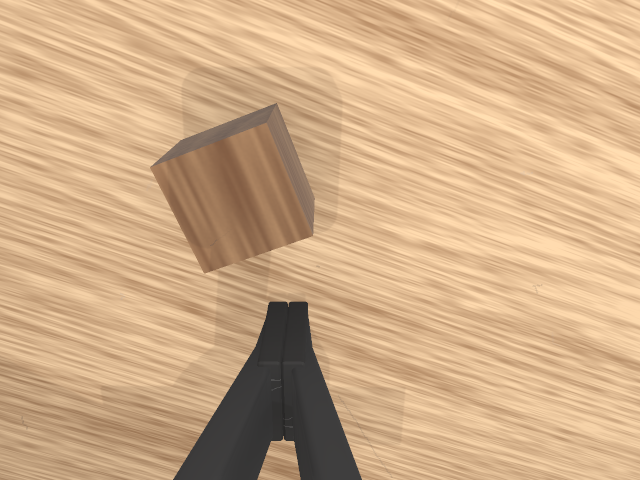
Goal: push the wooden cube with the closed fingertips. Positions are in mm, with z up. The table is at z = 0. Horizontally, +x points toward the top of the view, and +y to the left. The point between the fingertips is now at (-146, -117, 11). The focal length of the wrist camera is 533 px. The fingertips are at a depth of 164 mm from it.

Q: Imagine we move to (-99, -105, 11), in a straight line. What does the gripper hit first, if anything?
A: The wooden cube
